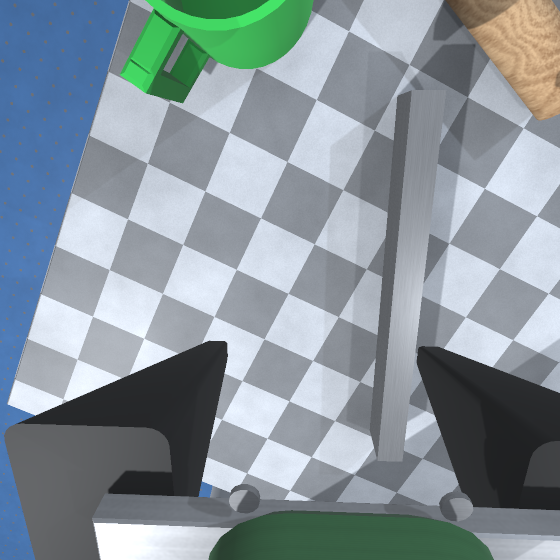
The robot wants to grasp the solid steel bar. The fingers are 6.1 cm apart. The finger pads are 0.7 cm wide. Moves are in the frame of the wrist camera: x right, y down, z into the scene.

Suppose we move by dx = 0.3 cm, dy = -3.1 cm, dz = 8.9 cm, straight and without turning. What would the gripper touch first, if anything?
Nothing

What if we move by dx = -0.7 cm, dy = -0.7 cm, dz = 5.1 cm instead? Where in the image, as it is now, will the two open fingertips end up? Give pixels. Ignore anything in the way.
[226, 314] and [364, 317]

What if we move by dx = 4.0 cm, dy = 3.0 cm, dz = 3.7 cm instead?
[334, 408] and [484, 413]

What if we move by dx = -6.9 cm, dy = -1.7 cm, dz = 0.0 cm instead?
[16, 297] and [203, 301]

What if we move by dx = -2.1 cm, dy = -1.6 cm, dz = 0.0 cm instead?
[163, 300] and [351, 305]

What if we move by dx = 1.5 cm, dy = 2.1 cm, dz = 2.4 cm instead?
[274, 393] and [435, 397]

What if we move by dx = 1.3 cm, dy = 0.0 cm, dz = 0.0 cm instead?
[268, 350] and [459, 355]

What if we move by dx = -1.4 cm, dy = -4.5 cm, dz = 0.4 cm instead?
[188, 213] and [372, 216]
